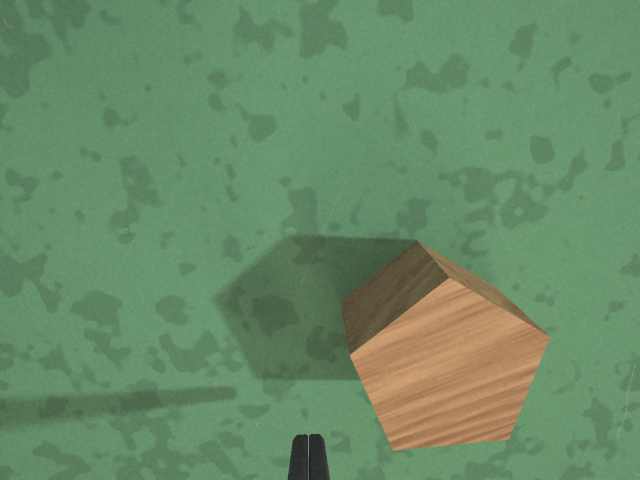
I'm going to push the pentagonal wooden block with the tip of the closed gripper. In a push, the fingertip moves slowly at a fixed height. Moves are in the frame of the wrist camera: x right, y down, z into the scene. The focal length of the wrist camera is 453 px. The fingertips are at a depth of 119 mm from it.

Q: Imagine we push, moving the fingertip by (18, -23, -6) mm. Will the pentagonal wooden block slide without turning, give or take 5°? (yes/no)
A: no

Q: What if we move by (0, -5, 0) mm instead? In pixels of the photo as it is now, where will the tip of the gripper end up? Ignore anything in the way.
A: (308, 419)
